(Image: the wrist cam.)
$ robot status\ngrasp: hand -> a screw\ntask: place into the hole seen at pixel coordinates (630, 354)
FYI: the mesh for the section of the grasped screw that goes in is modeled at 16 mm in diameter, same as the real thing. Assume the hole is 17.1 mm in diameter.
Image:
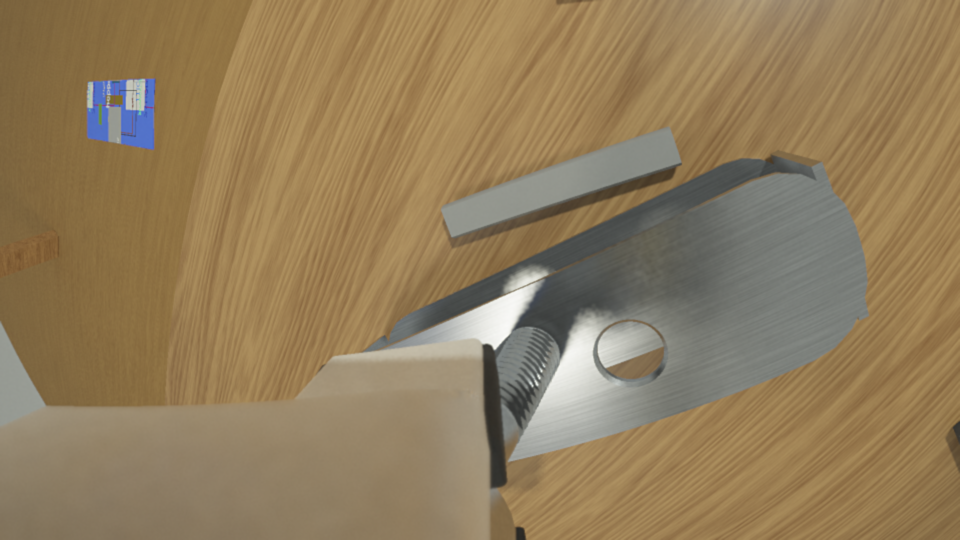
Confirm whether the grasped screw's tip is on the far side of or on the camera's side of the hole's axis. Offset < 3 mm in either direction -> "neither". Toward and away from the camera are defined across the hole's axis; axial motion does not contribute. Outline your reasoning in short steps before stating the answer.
Leading end at (531, 354), hole at (630, 354)
Gap along the axis ≈ 1.8 mm
Pushed straight in, it lands at (532, 351)
Its miss has a component of 28.1 px away from the camera
Scale that way ≈ 3.46 px/mm
Offset = 28.1 / 3.46 = 8.1 mm
Answer: far side
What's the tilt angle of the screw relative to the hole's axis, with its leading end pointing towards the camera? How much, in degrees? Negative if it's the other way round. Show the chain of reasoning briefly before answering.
If it were straight, the screw would be seen about 31° from end-on
It's seen about 28° from end-on
Its tail end leans 31 - 28 = 3° towards the camera, so its leading end points away from the camera
Answer: -3
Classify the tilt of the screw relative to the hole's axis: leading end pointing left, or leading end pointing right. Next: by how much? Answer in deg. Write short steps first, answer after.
Leading end at (531, 354)
20 mm back along its center line: (507, 389)
If it were straight, that would be at (508, 395)
The difference has a component of 2.6 px left
At about 4.51 px/mm, that's 2.6 / 4.51 = 0.6 mm
Its tail end leans asin(0.6 / 20) = 2° that way, so its leading end points right
Answer: 2° right
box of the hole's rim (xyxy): [596, 323, 664, 384]
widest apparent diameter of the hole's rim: 67 px
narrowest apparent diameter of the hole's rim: 60 px
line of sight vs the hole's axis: 28°
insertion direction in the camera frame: [0.35, -0.28, 0.89]
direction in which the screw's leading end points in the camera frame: [0.36, -0.21, 0.91]
